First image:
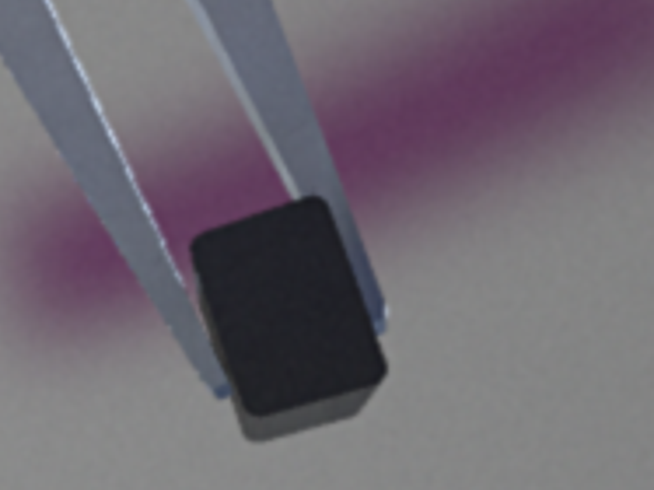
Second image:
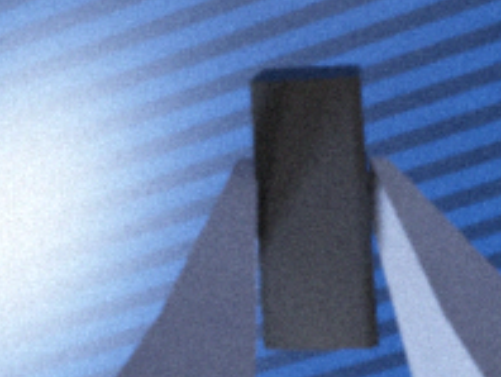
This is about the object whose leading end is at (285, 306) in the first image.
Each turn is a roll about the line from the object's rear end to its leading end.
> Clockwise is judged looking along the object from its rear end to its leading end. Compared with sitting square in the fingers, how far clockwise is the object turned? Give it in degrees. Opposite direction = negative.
-6
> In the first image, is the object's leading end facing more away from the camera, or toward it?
Toward
